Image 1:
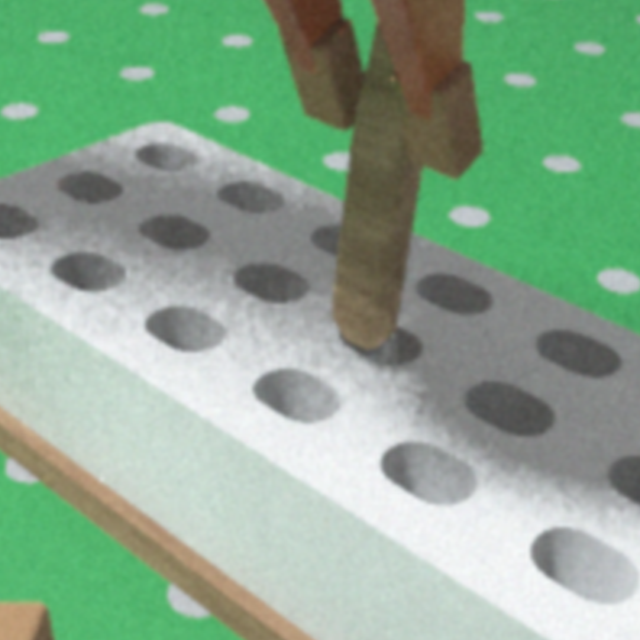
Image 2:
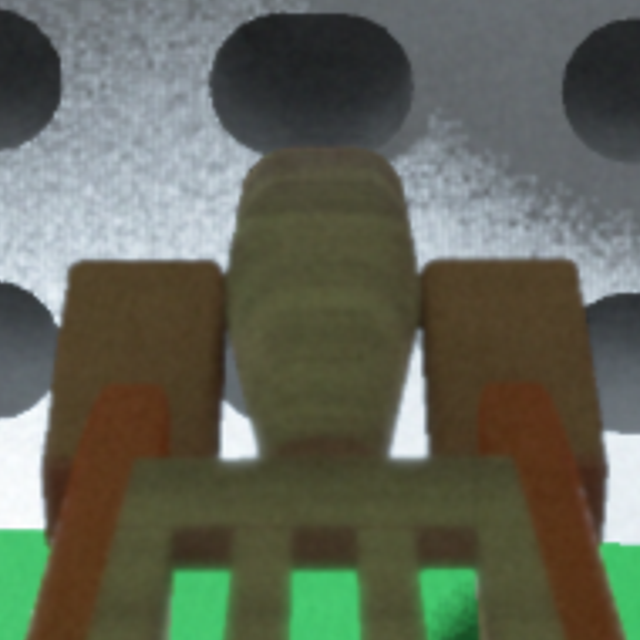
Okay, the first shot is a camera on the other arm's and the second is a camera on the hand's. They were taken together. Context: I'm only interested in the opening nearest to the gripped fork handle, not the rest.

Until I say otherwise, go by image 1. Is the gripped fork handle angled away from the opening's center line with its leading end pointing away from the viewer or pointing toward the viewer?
toward
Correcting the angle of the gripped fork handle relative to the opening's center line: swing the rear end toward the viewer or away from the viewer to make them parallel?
toward
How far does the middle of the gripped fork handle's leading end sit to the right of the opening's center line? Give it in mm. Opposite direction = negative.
-3.8
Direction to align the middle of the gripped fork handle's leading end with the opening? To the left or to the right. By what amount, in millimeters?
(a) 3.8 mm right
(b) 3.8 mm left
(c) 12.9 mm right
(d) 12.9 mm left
a
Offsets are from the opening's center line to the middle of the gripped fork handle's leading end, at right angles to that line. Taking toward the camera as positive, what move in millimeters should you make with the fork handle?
-6.6 mm
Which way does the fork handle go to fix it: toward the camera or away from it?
Away from the camera, 6.6 mm.
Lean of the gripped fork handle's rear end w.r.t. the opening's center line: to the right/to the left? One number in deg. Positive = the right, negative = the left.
+4
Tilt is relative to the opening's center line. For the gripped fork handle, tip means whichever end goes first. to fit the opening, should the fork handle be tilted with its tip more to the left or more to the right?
right
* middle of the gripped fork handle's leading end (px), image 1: (361, 337)
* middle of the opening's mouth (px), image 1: (381, 340)
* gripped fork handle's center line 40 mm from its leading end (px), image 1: (389, 130)
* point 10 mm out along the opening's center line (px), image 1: (384, 296)
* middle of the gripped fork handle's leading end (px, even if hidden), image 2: (322, 190)
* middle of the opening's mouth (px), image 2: (311, 85)
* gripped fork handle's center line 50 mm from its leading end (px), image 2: (323, 348)
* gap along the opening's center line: 5.0 mm
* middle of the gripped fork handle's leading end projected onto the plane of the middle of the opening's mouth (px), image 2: (323, 174)
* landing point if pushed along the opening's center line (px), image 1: (359, 359)
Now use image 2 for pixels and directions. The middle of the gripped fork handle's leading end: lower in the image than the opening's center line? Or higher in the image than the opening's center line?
lower
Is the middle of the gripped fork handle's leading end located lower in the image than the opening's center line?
yes
